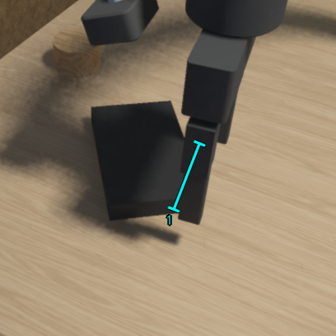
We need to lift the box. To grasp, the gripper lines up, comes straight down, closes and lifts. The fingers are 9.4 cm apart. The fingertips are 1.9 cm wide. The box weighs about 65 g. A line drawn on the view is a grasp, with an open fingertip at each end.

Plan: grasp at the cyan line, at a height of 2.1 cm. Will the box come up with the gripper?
No.
